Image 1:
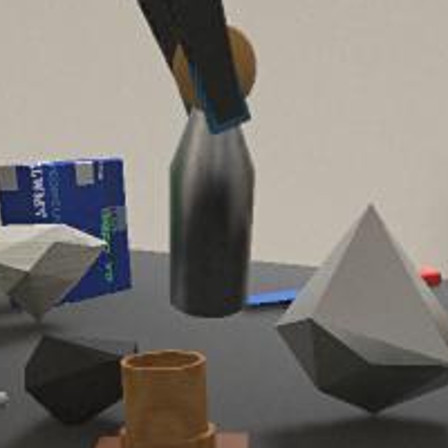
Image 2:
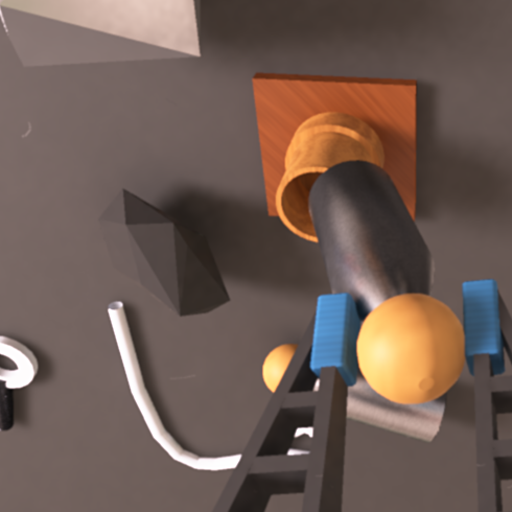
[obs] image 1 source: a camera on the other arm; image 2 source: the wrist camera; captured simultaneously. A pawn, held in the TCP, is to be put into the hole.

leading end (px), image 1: x=208, y=299
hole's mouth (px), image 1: x=163, y=360
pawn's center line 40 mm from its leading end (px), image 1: x=213, y=144
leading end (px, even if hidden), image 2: x=352, y=199
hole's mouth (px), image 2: x=320, y=205
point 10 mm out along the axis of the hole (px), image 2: x=313, y=226
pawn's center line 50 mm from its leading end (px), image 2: x=402, y=324
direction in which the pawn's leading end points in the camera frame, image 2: [-0.29, -0.47, 0.83]
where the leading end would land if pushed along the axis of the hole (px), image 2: x=363, y=162
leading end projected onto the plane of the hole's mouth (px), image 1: x=211, y=368
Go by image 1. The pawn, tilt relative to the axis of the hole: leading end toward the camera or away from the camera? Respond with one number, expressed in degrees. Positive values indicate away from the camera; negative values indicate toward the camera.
19.0
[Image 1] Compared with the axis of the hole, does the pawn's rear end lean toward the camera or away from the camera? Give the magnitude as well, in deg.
toward, 19.0°
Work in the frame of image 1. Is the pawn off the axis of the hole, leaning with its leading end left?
yes
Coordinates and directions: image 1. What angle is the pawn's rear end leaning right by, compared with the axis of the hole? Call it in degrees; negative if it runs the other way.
3.1
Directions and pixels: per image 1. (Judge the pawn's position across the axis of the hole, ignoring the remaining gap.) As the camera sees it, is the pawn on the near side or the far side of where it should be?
the near side
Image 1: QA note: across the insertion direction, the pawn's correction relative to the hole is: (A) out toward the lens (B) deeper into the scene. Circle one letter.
B
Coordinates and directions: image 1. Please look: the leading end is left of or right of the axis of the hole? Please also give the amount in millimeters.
right, 13 mm
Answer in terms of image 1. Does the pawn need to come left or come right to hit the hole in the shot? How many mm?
Left, 13 mm
